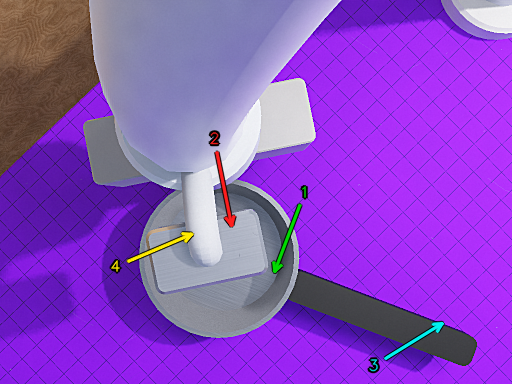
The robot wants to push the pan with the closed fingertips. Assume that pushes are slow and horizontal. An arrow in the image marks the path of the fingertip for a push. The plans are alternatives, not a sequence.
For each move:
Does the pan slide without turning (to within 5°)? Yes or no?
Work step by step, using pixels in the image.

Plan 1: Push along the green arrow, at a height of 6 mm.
Center of mass: [237, 259]
Path: [299, 205] to [274, 271]
Looking along the push, its line passes 30 mm left of the center of mass.
Pushing on the left turns it clockwise.
Answer: No

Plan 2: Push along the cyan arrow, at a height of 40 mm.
Center of mass: [237, 259]
Path: [385, 358] to [442, 323]
Looking along the push, its line passes 113 mm right of the center of mass.
Pushing on the right turns it counterclockwise.
Answer: No
